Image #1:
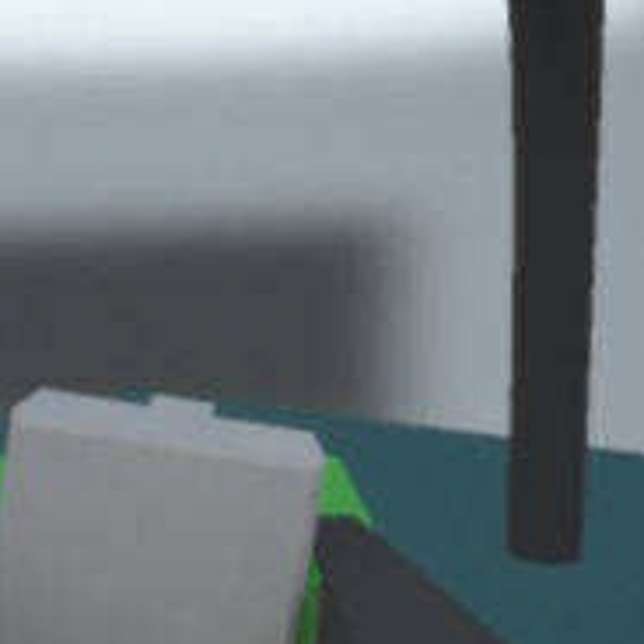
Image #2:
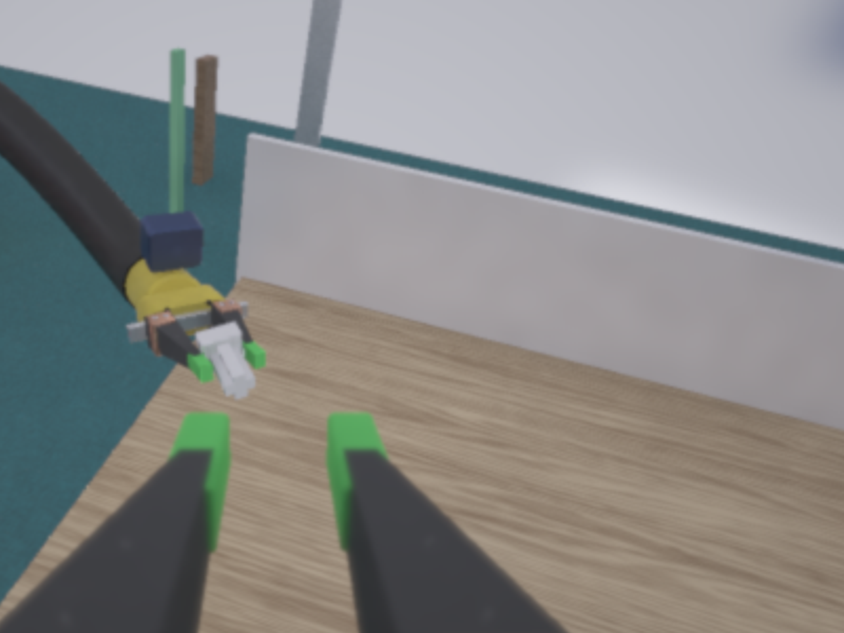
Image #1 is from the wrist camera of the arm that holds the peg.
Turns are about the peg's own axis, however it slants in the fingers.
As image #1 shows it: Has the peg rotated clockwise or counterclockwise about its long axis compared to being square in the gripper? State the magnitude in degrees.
Clockwise, 9 deg

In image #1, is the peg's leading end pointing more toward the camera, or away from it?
Away
